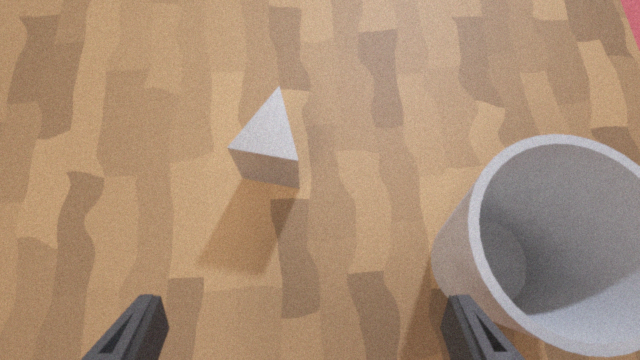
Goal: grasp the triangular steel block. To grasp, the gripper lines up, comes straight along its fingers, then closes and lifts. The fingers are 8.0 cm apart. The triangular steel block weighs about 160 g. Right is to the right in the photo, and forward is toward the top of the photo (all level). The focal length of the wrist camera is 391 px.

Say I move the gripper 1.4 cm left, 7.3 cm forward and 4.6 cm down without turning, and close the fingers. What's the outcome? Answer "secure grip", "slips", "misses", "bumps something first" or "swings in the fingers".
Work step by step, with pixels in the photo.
Open fingertips: (188, 142) and (364, 144)
Their height above the table: 2.9 cm
Way in: clear.
The fingers overlap it by 1.7 cm from their tips.
Width at the pads: 3.0 cm
Once gripped, the pads press on it head-on.
Weight: about 160 g
Center of mass: (272, 148)
The pads can hold that.
Answer: secure grip

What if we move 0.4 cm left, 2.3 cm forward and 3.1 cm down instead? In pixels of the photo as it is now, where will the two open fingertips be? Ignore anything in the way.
(190, 247) and (400, 248)

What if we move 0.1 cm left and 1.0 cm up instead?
(147, 311) and (452, 311)
